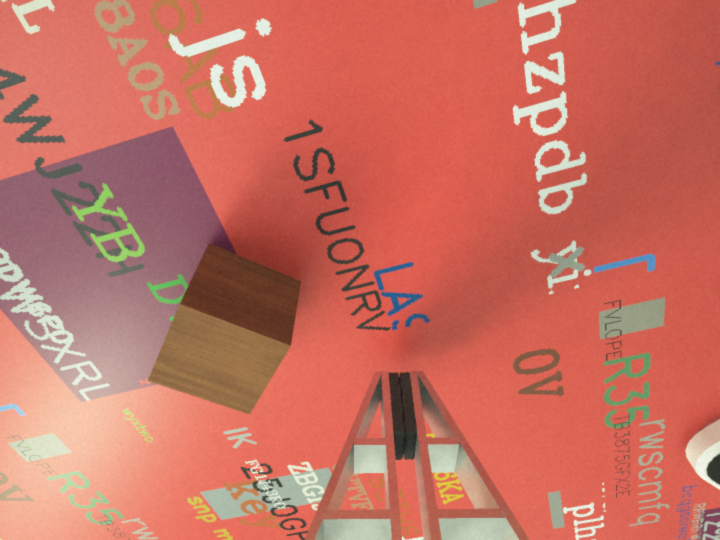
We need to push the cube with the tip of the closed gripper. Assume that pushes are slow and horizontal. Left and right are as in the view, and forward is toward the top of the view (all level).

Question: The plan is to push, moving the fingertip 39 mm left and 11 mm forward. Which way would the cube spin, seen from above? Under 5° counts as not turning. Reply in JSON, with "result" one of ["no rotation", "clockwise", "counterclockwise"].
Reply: {"result": "clockwise"}
